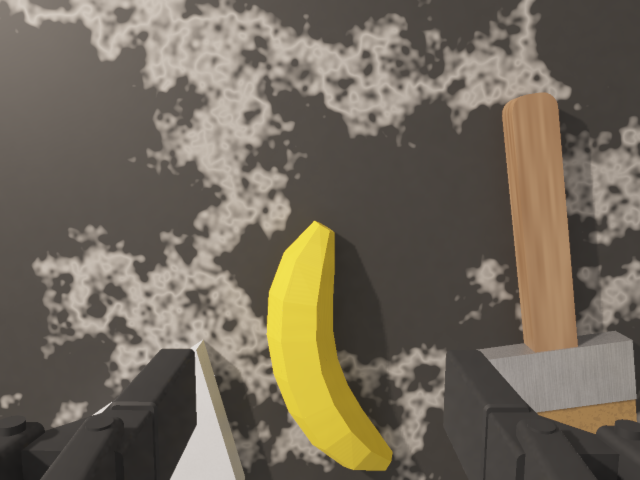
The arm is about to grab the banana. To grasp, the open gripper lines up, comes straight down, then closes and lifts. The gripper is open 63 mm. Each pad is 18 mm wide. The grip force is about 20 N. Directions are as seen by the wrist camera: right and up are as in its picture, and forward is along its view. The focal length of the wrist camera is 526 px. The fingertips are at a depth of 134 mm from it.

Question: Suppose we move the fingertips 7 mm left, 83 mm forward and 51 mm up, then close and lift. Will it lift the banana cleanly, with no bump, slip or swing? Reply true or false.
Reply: false
